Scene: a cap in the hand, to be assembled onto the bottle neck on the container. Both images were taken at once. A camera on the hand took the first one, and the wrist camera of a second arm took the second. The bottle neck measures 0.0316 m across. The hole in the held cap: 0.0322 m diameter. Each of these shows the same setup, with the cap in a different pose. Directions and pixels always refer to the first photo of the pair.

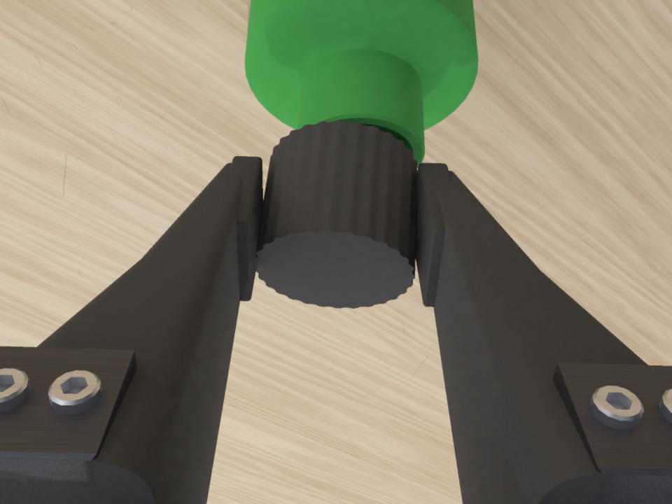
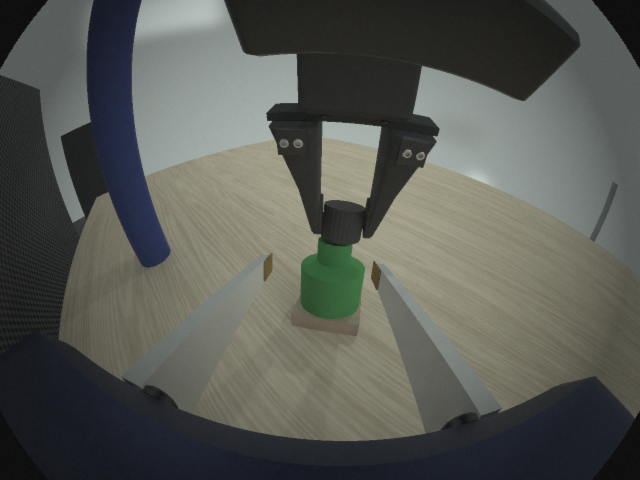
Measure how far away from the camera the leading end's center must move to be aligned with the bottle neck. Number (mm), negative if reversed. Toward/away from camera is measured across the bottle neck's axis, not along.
-1

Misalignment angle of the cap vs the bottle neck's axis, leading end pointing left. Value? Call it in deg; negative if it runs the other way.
-3.6

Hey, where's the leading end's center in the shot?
[343, 169]

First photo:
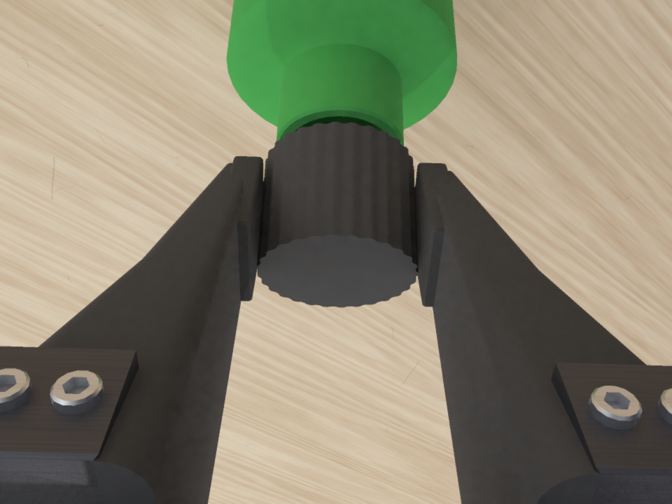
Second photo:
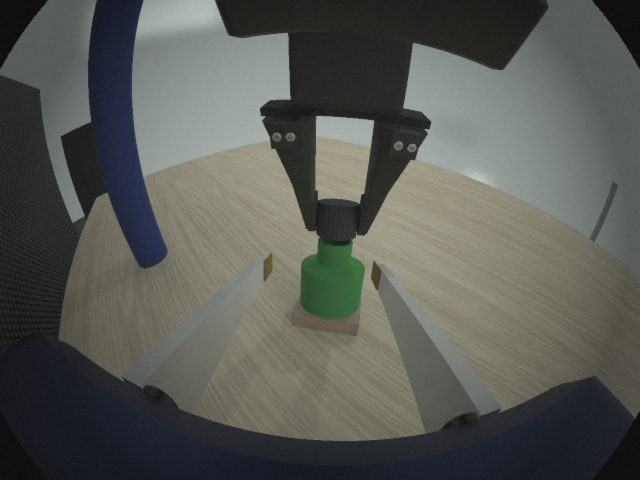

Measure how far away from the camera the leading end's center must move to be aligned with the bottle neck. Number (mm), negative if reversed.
0

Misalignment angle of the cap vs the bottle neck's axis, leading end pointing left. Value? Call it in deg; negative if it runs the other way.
0.0

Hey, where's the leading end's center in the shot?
[339, 169]

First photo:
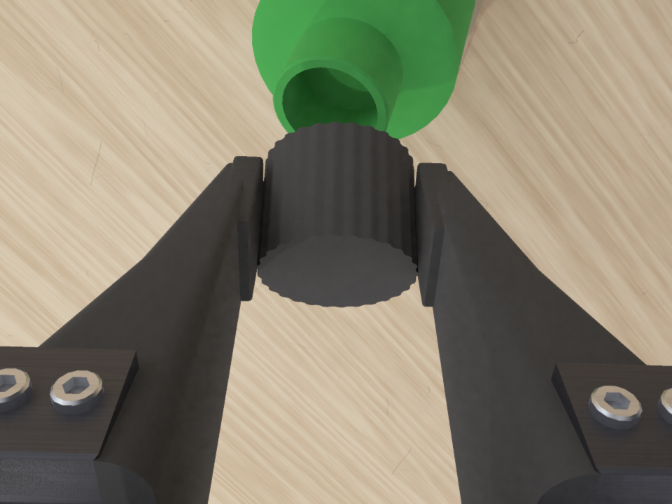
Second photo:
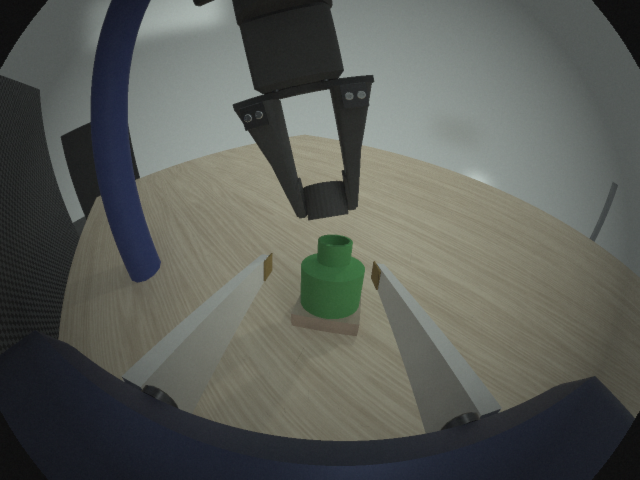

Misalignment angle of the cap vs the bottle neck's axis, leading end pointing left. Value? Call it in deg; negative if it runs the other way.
+16.6

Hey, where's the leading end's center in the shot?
[339, 169]

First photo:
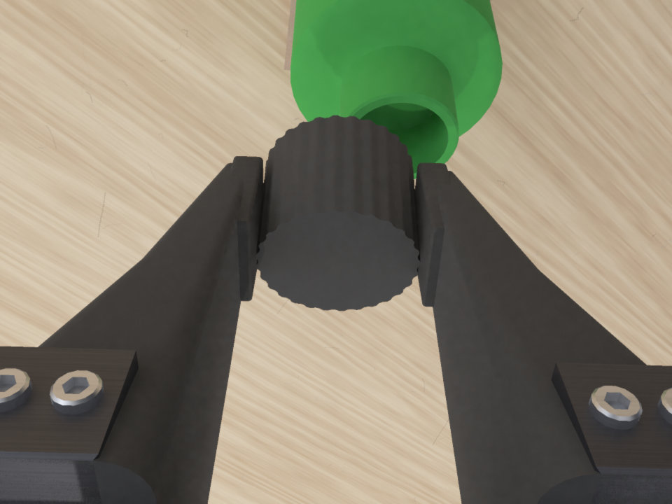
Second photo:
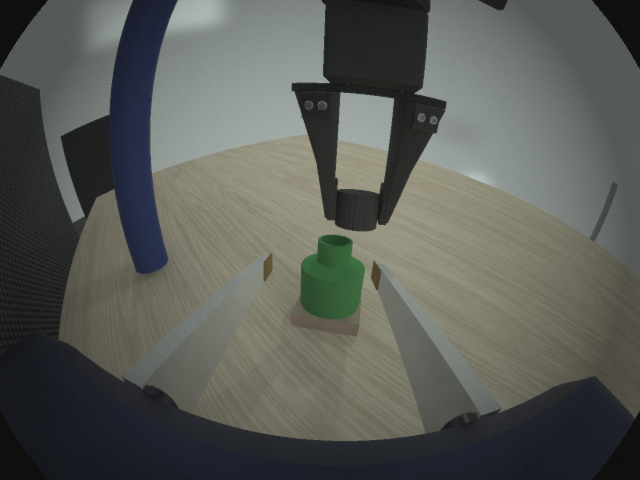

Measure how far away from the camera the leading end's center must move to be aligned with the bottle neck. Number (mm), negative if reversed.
+6

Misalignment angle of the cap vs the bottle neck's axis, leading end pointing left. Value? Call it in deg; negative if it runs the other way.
0.0

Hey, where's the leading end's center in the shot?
[339, 172]

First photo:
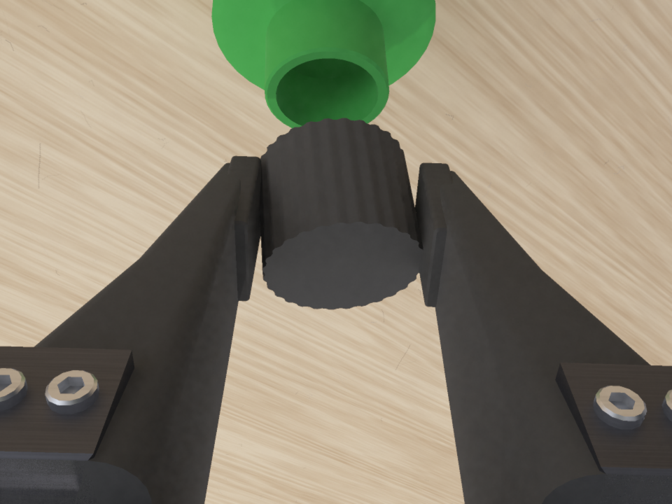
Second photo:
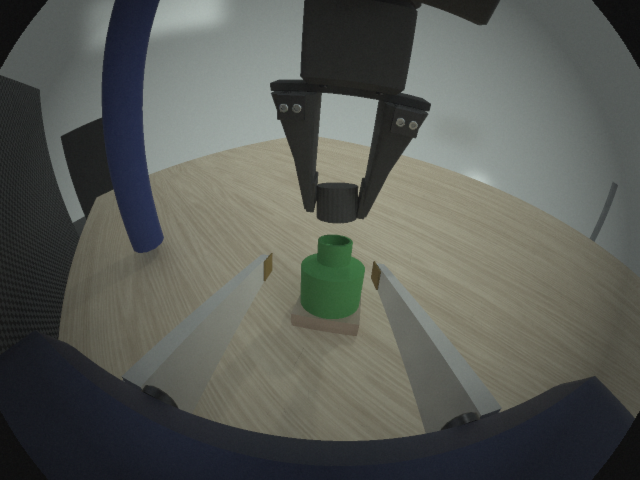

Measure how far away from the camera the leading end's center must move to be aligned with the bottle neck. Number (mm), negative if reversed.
-5

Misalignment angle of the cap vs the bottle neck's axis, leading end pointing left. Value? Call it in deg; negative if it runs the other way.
+3.6

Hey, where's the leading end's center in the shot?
[331, 170]

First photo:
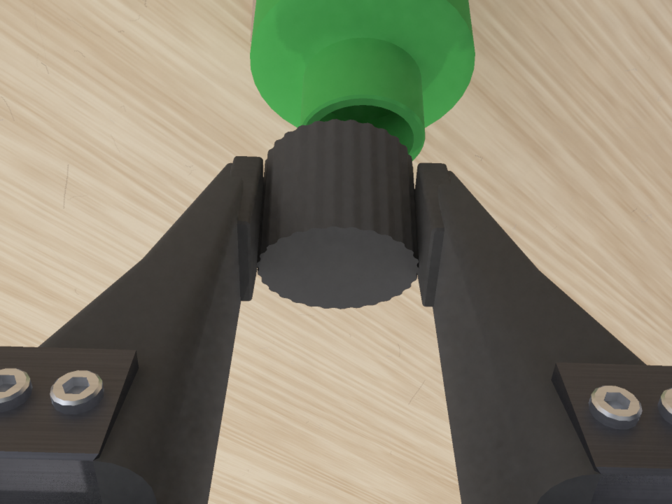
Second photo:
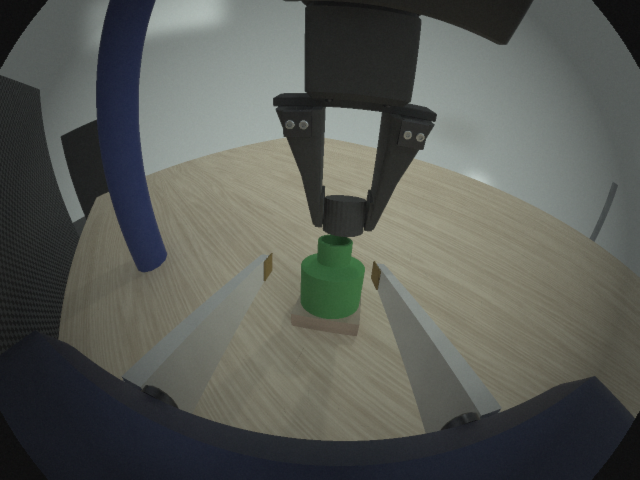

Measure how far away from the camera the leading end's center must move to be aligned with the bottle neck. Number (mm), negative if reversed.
0

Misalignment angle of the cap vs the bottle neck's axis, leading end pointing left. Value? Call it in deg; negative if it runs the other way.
+0.5

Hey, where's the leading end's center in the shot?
[338, 170]
